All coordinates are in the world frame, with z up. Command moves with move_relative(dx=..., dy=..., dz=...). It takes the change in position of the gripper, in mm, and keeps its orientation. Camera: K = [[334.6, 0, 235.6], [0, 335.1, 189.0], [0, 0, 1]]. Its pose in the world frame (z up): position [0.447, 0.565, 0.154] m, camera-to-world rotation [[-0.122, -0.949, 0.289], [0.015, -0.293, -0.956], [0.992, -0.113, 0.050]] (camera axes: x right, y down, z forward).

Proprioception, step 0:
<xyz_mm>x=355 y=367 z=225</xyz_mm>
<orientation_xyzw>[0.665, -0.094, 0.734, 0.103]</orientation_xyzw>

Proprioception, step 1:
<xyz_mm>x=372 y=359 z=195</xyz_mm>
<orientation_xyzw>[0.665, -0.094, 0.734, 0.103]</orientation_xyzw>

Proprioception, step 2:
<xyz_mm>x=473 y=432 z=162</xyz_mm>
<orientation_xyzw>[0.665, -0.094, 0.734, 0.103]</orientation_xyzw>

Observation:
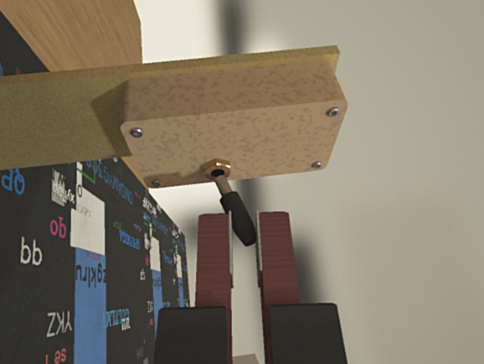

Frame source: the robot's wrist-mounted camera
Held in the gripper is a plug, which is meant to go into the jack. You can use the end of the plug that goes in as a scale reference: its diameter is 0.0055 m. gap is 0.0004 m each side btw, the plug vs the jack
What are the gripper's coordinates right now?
x=473 y=432 z=162
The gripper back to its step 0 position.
move_relative(dx=-118, dy=-65, dz=63)
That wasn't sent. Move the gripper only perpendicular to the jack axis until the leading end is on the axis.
move_relative(dx=0, dy=0, dz=0)
